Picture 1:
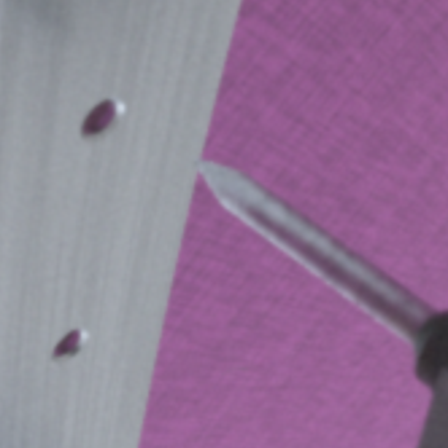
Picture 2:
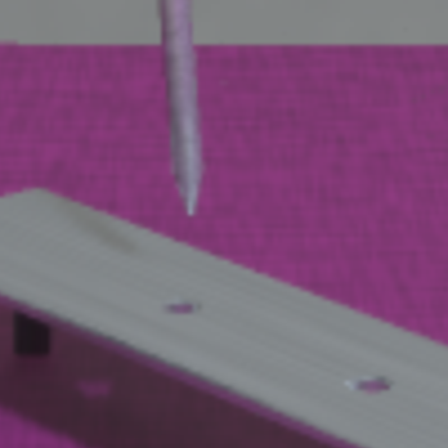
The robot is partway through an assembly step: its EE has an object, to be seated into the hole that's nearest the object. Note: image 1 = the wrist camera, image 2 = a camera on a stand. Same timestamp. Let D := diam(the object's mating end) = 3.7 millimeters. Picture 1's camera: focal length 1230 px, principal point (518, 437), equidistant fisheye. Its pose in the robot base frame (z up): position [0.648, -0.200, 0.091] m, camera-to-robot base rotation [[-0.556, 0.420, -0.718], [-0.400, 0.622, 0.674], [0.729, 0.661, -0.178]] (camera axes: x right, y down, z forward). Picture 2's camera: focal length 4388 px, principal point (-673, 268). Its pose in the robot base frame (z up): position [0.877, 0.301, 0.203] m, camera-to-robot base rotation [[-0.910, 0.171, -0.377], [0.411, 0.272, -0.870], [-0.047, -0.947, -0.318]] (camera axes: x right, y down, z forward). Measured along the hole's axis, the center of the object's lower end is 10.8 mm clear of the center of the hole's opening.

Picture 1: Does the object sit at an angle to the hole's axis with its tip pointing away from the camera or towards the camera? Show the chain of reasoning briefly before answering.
If it were straight, the object would be seen about 60° from end-on
It's seen about 54° from end-on
Its rear end leans 60 - 54 = 6° towards the camera, so its tip points away from the camera
So: Away
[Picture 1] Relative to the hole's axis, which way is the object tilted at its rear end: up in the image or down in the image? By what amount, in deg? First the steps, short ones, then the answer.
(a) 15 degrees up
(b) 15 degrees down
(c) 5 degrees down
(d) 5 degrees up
Tip at (196, 161)
20 mm back along its center line: (346, 270)
If it were straight, that would be at (340, 292)
The difference has a component of 19.4 px up in the image
At about 11.39 px/mm, that's 19.4 / 11.39 = 1.7 mm
Its rear end leans asin(1.7 / 20) = 5° that way, so its tip points down in the image
So: d
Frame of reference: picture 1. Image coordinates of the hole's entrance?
(102, 120)
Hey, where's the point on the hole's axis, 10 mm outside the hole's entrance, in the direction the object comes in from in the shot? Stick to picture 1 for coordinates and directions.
(165, 179)
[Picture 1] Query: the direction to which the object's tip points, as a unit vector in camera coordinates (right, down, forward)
[-0.77, -0.58, 0.28]
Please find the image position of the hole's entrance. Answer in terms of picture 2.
(180, 305)
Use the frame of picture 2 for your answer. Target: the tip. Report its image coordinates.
(191, 215)
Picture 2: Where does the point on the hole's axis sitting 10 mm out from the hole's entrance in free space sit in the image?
(181, 229)
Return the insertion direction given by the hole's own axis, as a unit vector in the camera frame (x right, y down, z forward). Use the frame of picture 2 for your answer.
[0.05, 0.95, 0.32]
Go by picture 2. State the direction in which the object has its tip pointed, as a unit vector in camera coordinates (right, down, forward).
[0.12, 0.97, 0.20]
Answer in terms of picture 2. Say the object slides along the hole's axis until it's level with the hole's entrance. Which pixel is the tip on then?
(190, 298)
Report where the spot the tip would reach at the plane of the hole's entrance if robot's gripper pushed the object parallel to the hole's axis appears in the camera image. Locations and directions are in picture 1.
(127, 98)
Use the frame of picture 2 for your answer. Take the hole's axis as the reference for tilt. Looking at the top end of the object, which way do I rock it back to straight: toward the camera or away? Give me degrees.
Toward the camera, 6°
